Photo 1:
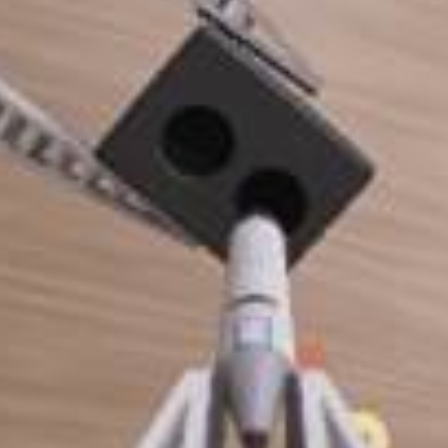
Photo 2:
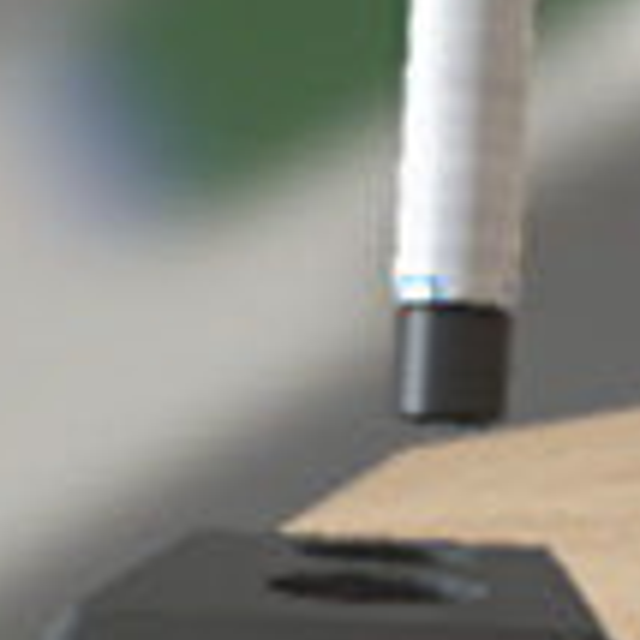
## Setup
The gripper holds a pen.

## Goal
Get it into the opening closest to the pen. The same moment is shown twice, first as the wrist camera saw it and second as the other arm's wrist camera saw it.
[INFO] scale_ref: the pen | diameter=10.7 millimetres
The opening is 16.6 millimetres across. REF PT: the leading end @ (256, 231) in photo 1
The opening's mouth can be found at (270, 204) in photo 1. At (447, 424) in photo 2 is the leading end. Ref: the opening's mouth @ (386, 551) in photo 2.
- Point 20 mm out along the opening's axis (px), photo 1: (273, 221)
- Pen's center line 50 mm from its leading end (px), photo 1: (255, 298)
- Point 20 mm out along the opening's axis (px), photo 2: (394, 334)
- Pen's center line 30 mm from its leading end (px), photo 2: (468, 102)
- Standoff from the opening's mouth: 12.0 mm
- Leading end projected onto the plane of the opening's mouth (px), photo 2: (442, 553)
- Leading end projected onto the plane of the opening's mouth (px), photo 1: (255, 221)
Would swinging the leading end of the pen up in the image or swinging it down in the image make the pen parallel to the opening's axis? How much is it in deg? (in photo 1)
Down, 1°
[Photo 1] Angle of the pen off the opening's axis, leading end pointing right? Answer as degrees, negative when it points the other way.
1
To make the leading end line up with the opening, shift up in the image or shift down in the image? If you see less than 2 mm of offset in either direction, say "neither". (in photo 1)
Up
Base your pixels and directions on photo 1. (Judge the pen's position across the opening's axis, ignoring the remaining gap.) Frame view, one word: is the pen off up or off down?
down
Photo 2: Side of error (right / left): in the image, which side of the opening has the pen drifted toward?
Right
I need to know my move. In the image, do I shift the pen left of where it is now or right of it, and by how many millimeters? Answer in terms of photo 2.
Left of it, 5.2 mm
